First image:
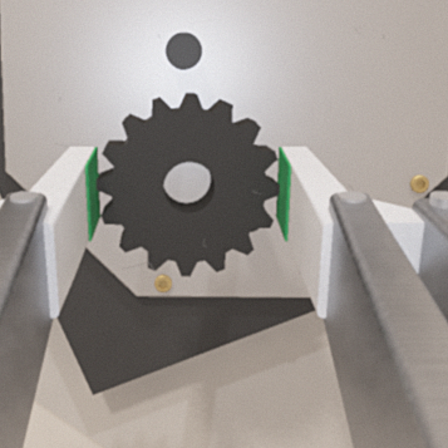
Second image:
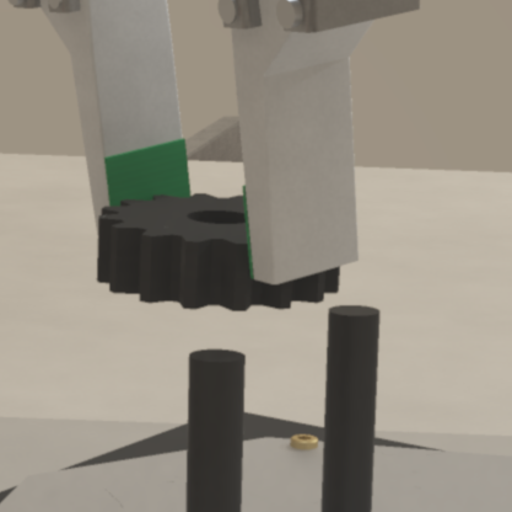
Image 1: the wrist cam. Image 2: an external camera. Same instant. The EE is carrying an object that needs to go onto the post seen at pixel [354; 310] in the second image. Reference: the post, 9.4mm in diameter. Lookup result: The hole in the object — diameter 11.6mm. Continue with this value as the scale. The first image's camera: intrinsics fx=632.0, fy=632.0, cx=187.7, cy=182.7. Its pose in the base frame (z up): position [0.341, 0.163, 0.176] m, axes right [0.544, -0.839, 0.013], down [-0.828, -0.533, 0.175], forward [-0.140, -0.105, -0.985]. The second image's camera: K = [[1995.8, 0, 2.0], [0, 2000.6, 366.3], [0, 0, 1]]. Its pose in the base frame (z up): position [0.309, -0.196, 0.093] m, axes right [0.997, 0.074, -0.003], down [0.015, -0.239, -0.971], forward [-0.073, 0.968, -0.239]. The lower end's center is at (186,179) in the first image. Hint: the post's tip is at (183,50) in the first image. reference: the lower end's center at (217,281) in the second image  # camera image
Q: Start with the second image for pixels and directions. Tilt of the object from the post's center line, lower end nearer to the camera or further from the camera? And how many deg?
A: further, 2°

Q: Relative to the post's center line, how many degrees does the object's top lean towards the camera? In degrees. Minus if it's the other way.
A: 2

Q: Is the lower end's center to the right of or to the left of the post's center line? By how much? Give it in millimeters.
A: left, 24.4 mm

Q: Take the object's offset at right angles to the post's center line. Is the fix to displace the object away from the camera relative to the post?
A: Yes

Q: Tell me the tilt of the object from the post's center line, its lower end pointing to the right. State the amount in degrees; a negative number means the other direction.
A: -1

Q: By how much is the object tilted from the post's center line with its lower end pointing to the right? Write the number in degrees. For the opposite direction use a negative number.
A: -1
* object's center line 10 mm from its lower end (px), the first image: (189,186)
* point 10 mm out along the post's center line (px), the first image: (184,49)
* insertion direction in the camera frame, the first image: [-0.01, -0.17, 0.98]
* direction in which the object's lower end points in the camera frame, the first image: [-0.06, -0.18, 0.98]
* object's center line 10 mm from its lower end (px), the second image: (219,224)
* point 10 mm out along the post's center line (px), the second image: (356,256)
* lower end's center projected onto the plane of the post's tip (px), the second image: (216,329)
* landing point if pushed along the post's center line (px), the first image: (186,173)
